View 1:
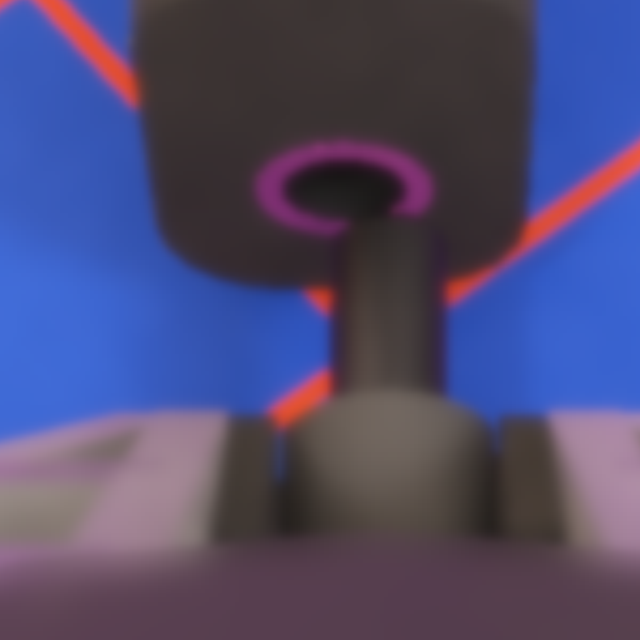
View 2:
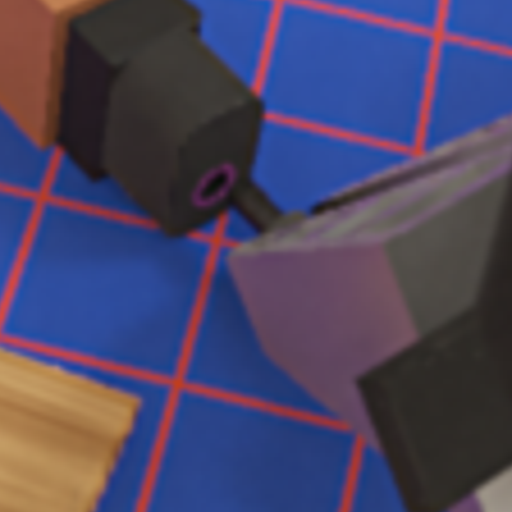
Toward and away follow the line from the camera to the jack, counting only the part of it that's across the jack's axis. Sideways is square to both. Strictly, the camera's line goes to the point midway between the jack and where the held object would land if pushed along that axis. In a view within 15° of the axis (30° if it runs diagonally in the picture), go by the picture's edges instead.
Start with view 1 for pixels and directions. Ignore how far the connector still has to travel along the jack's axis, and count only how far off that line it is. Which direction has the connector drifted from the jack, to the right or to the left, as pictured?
It has drifted to the right.
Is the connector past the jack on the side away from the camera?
No
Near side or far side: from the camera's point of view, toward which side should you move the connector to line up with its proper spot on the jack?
Far side
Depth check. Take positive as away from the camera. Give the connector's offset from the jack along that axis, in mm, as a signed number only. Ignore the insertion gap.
-1.1
